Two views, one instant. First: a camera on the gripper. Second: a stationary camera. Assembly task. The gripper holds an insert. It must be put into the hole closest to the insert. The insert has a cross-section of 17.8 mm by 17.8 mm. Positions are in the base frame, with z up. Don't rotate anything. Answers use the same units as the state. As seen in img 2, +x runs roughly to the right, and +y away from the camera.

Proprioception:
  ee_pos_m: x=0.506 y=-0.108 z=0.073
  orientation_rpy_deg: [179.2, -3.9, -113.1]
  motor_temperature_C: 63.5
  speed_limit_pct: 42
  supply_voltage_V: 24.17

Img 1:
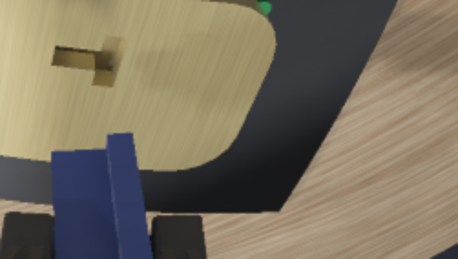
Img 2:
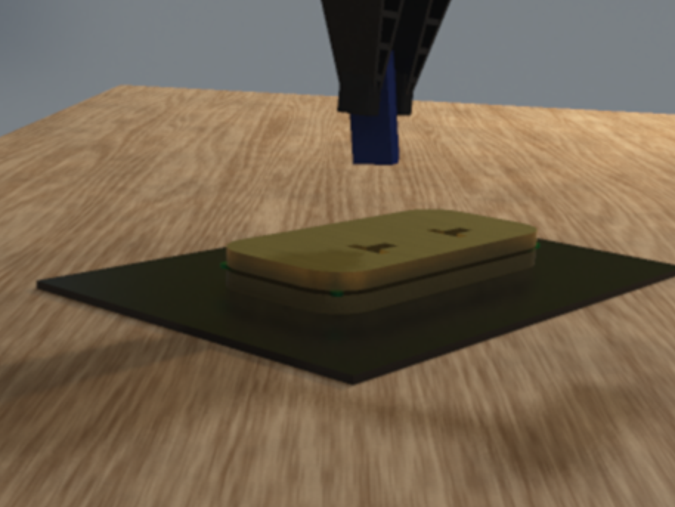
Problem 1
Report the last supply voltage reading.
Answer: 24.17 V
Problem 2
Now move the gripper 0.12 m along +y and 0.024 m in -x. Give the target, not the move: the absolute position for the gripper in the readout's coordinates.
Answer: x=0.482 y=0.012 z=0.073
